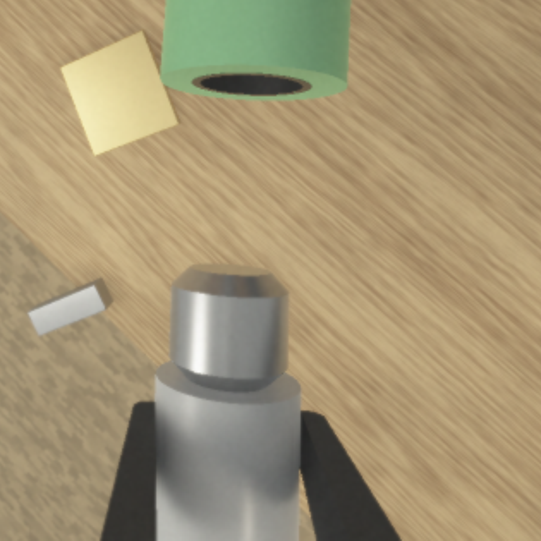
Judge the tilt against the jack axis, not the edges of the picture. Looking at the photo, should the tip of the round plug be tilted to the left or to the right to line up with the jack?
To the right.
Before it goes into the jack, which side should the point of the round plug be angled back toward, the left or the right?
It should be angled back toward the right.
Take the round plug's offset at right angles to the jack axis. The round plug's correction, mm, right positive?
1.4 mm
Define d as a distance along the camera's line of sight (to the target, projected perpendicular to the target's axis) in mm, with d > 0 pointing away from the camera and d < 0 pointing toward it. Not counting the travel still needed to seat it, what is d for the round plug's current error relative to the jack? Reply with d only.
-12.1
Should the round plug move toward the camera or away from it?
away
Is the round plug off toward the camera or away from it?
toward
